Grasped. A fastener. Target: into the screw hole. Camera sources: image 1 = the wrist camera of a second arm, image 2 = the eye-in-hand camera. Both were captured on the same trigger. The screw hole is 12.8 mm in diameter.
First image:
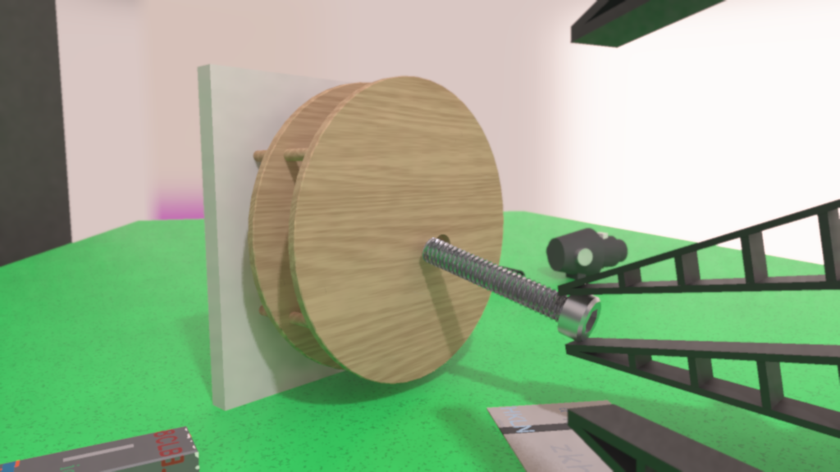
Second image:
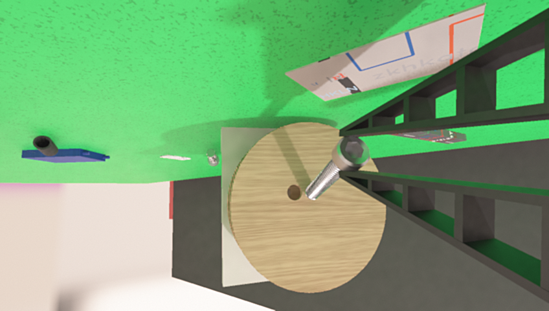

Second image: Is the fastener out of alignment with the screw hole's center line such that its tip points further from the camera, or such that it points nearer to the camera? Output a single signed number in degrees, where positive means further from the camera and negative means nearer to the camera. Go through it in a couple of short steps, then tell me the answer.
Tip at (311, 192)
50 mm back along its center line: (334, 169)
If it were straight, that would be at (344, 192)
The difference has a component of 6.1 px nearer to the camera
At about 1.44 px/mm, that's 6.1 / 1.44 = 4.2 mm
Its rear end leans asin(4.2 / 50) = 5° that way, so its tip points further from the camera
Answer: 5
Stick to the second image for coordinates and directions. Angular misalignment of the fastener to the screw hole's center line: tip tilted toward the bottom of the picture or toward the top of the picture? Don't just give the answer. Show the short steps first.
Tip at (311, 192)
50 mm back along its center line: (334, 169)
If it were straight, that would be at (344, 192)
The difference has a component of 22.5 px toward the top of the picture
At about 1.61 px/mm, that's 22.5 / 1.61 = 14.0 mm
Its rear end leans asin(14.0 / 50) = 16° that way, so its tip points toward the bottom of the picture
Answer: down
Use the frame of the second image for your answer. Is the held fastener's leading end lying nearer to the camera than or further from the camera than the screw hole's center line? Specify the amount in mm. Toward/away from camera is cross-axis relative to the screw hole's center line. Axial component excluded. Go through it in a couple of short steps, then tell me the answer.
The second image: tip at (311, 192), screw hole at (294, 192)
The first image: tip at (429, 249), screw hole at (442, 247)
Let g be the gap along the axis, d the offset away from the second image's camera, and s the offset downward in the second image
s ≈ 0.9 mm
In the second image it looks 13.7 mm out along the axis: 0.33 g + 0.94 d - 0.01 s = 13.7
In the first image it looks -5.8 mm out along the axis: 0.78 g - 0.62 d - 0.1 s = -5.8
Solving: g = 3.3 mm, d = 13.4 mm
Answer: further, 13.4 mm
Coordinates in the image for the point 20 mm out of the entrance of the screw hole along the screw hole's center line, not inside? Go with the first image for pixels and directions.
(476, 251)
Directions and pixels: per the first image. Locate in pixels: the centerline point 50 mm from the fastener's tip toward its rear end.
(525, 292)
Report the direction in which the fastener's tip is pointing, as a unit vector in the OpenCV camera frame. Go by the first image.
[-0.77, -0.33, 0.55]
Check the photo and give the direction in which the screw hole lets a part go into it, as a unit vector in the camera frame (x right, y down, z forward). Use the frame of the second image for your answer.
[-0.26, 0.15, 0.95]
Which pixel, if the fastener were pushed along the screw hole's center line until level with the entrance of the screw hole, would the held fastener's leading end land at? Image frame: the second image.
(310, 193)
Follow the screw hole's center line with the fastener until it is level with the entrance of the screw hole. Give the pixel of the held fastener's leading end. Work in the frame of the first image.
(423, 248)
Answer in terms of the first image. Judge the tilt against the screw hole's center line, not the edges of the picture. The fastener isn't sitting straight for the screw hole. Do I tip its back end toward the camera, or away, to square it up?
Toward
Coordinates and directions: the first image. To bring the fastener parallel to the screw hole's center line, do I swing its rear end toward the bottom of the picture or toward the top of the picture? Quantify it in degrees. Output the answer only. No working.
up, 15 degrees
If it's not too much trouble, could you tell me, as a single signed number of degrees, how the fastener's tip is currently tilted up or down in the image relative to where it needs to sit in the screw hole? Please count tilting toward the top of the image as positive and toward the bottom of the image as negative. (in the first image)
+15°
